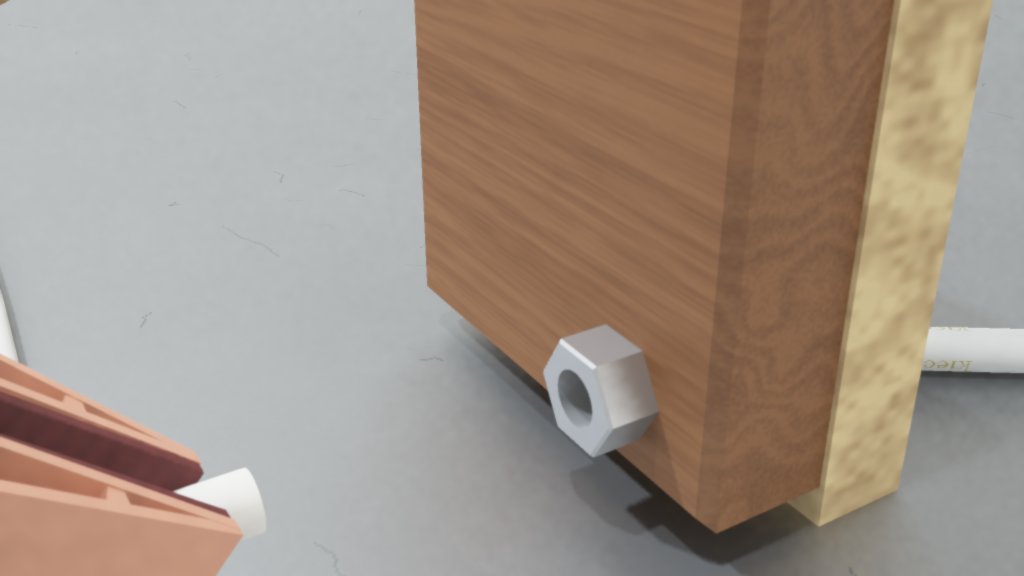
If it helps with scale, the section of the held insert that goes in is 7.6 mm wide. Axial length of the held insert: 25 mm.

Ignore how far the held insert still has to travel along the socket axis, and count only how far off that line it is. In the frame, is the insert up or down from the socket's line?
It's up from the line in the frame.
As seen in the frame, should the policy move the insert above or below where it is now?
Below
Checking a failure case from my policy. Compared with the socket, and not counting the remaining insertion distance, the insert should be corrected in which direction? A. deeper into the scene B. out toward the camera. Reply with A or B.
B
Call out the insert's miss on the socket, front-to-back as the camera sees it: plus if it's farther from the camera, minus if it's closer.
+1.5 mm
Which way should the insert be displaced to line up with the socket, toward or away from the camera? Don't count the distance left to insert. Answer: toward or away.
toward
